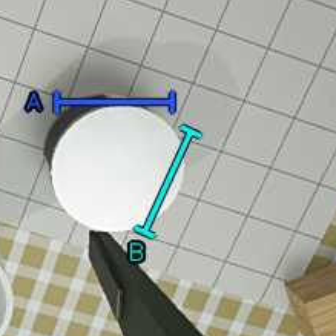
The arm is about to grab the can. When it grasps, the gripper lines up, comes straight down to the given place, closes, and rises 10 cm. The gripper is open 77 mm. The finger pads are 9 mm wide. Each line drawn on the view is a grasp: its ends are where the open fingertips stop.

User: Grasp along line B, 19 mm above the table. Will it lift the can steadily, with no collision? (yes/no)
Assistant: no
